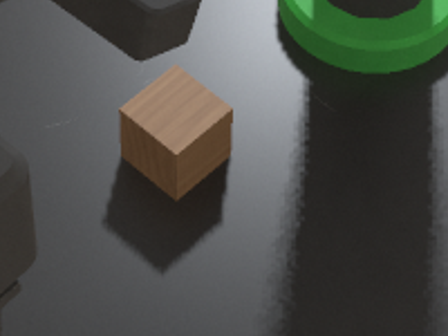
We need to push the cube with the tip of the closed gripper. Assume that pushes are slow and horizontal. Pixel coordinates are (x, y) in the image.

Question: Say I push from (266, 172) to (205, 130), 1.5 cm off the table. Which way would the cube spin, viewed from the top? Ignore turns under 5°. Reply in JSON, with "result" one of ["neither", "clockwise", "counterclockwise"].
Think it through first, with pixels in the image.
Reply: In the image, it goes mostly left.
The center of mass is at (176, 132).
The push's line passes above the center of mass.
Pushing left, above the center of mass, turns it counterclockwise.
Answer: {"result": "counterclockwise"}
